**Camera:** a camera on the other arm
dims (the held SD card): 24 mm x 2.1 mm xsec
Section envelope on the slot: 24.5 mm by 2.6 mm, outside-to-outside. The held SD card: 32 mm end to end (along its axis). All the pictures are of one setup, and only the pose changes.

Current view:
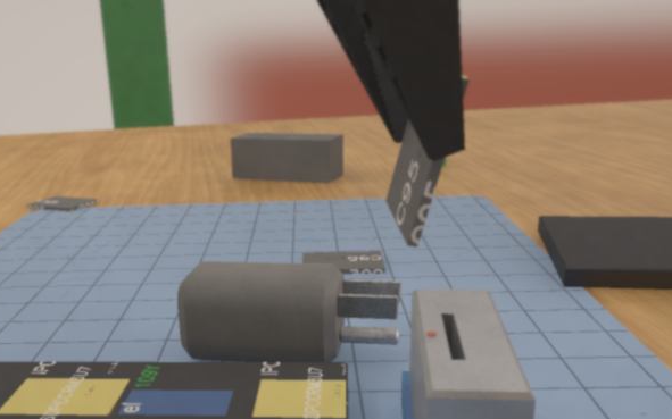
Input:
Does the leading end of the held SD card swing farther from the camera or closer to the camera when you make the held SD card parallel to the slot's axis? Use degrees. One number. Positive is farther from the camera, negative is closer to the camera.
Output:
-5.4
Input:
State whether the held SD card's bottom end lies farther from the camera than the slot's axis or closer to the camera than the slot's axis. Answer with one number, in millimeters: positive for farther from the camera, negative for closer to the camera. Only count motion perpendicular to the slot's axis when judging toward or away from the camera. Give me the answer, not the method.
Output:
10.2

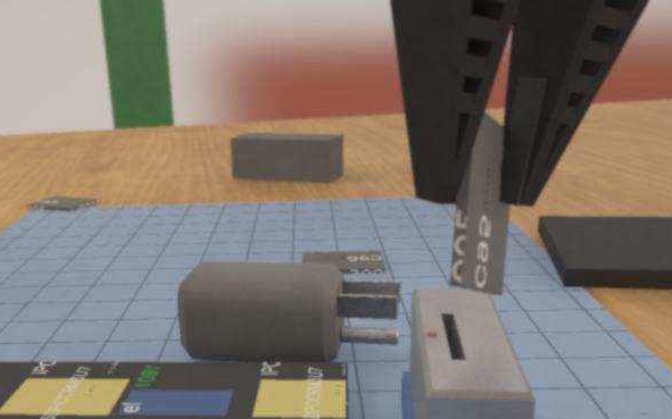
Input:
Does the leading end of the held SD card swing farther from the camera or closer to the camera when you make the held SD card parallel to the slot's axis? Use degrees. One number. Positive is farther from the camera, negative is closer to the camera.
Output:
21.9
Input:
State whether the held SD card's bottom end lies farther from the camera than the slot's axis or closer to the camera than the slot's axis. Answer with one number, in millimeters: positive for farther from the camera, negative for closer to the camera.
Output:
-4.3

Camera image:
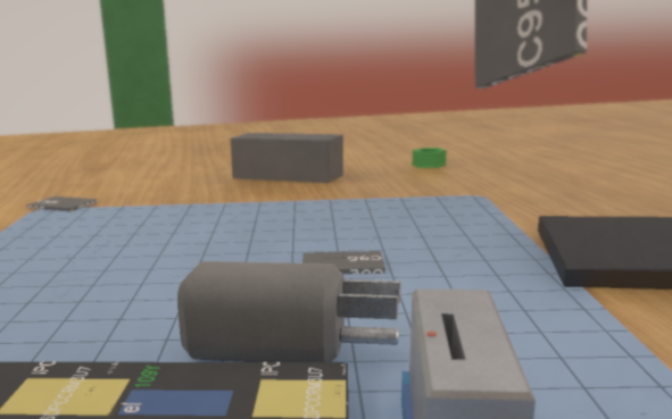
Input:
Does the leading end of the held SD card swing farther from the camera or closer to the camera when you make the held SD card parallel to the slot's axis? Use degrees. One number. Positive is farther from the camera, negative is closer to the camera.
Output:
16.2
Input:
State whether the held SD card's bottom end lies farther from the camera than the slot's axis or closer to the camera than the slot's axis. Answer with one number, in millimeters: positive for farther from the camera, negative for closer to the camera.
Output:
-6.1

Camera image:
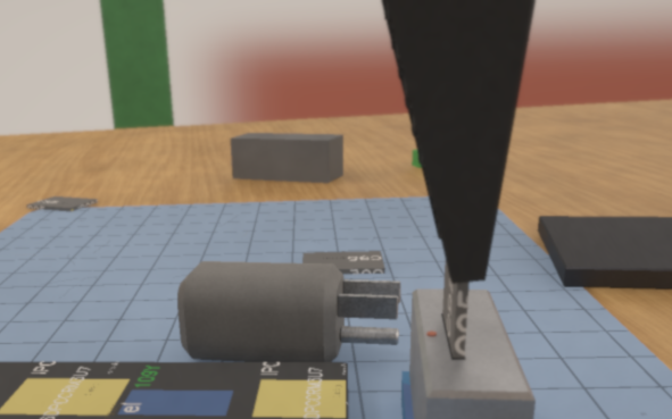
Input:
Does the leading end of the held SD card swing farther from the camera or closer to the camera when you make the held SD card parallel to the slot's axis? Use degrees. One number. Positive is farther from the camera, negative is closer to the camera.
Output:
0.0
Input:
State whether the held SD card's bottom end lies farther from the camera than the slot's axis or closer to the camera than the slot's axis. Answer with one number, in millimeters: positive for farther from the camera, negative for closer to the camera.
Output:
0.0

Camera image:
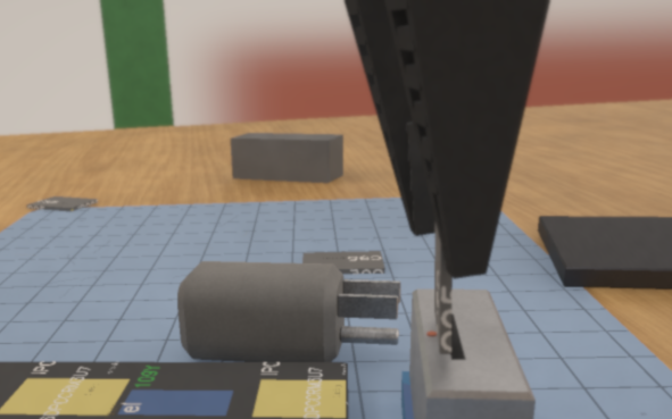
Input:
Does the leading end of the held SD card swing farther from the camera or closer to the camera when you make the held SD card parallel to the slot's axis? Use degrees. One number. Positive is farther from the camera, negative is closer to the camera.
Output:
0.1
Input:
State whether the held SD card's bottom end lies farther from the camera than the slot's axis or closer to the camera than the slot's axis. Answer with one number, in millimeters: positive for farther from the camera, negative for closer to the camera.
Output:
-1.4

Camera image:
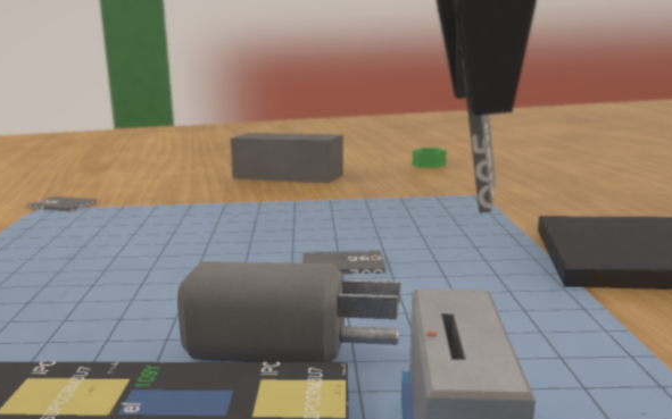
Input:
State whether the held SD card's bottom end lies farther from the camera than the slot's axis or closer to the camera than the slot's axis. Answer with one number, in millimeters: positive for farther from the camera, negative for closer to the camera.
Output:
-1.3

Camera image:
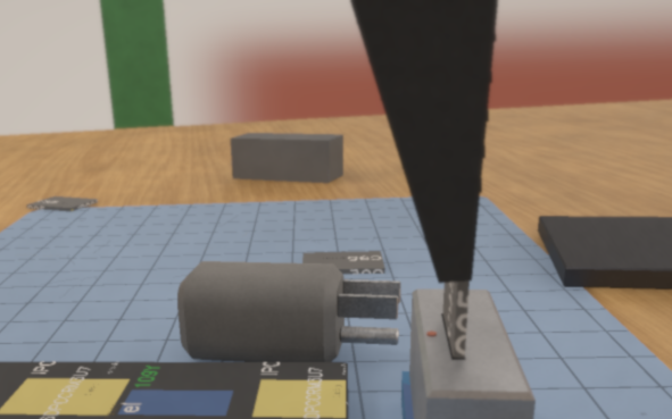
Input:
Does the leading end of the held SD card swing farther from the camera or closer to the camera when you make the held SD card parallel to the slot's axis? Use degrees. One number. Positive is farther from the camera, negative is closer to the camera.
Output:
0.1

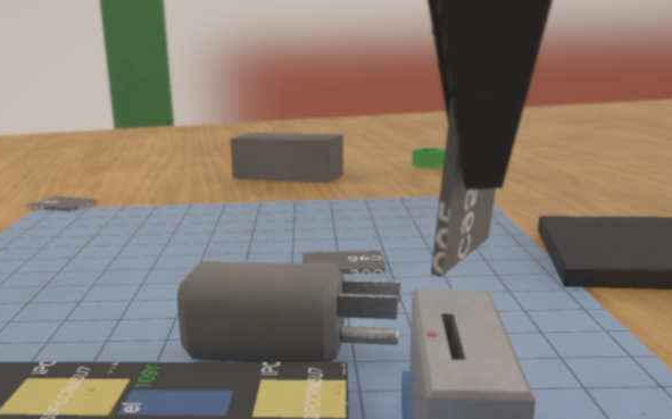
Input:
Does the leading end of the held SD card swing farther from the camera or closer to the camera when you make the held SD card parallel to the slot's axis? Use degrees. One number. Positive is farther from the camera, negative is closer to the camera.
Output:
-4.1
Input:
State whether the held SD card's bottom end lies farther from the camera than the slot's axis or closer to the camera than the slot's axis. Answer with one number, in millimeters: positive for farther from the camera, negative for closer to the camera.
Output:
-4.8
